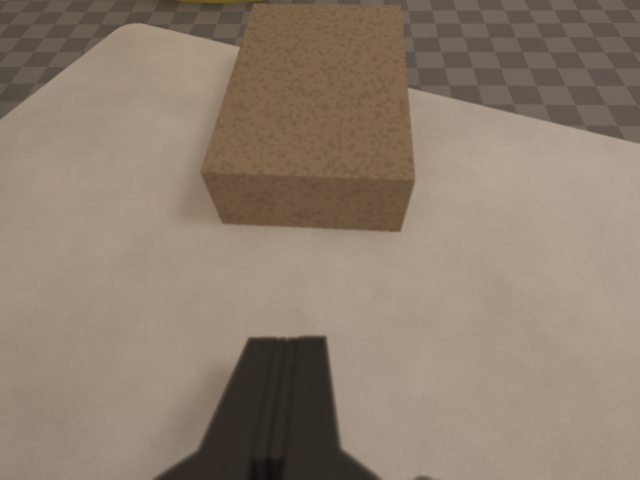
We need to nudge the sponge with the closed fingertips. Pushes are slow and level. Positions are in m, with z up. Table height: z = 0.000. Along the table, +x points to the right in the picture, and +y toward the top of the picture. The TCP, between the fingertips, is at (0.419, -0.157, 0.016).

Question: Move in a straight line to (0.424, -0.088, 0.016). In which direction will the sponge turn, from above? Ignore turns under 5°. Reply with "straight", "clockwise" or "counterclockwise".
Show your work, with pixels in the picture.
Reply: The push goes from (289, 371) to (311, 171).
In the picture, it goes mostly up.
The center of mass is at (319, 105).
The push's line passes through the center of mass.
Pushing up, through the center of mass, slides it with almost no turn.
Answer: straight
